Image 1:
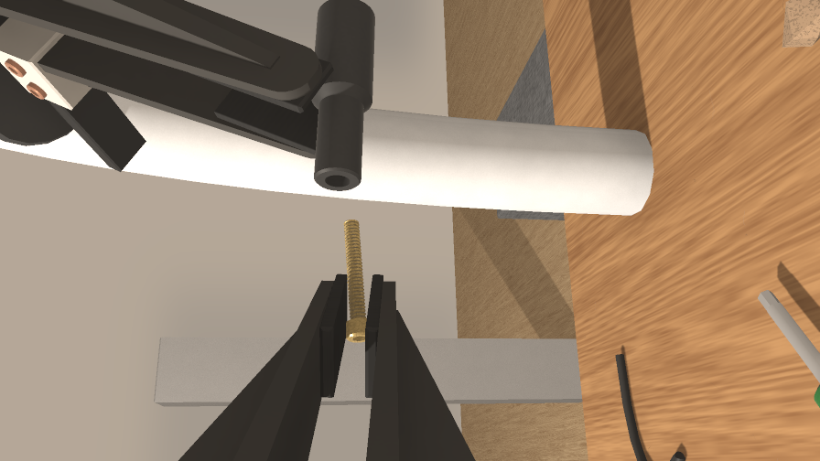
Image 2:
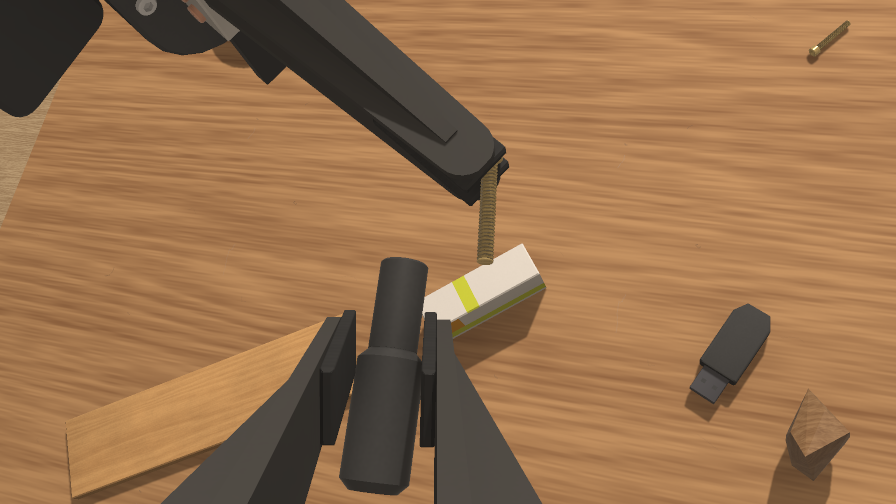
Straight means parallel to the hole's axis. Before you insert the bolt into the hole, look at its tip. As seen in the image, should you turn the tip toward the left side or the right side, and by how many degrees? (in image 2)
The left side, 2.9 degrees
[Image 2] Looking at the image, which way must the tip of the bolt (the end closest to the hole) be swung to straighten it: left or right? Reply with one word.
left
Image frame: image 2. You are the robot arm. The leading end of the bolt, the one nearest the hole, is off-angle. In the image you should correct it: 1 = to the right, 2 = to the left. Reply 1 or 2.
2
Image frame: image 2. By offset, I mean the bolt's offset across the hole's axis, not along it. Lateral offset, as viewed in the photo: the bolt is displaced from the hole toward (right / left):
Right
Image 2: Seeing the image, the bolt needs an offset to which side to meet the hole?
The left
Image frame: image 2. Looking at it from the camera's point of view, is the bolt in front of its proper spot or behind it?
front
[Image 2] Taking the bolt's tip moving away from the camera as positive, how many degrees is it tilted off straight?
-6.7°
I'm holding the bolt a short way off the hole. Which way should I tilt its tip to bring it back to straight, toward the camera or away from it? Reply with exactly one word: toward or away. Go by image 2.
away
